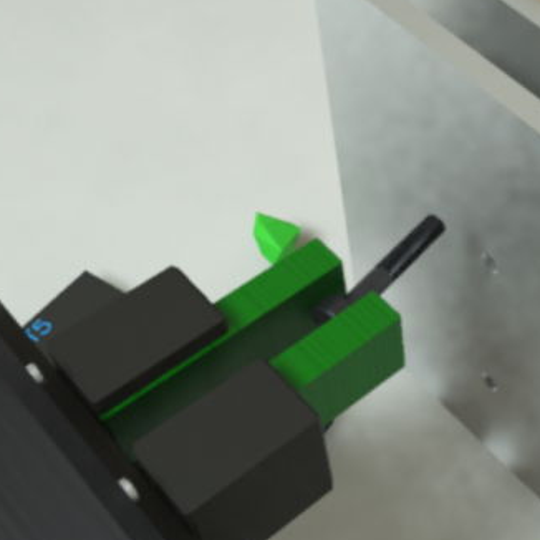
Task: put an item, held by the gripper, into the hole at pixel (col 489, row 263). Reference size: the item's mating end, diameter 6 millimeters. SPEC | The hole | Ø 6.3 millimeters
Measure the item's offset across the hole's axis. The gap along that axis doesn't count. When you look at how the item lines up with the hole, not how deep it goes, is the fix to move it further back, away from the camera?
Yes
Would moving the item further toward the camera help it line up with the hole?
No
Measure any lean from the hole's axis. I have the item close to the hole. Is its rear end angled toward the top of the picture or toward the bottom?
Bottom
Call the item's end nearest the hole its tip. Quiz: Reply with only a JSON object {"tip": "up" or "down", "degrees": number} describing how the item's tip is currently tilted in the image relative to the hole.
{"tip": "up", "degrees": 9}
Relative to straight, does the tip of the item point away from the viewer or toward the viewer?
away
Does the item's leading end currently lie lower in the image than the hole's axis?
no
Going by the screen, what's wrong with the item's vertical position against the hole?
It's high
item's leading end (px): [436, 223]
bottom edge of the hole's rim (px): [496, 273]
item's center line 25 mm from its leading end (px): [371, 286]
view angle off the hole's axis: 65°
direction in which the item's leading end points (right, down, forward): [0.54, -0.58, 0.61]
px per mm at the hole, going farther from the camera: 1.6
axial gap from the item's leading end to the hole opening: 11.7 mm
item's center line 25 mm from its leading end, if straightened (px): [355, 277]
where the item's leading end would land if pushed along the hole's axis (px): [472, 199]
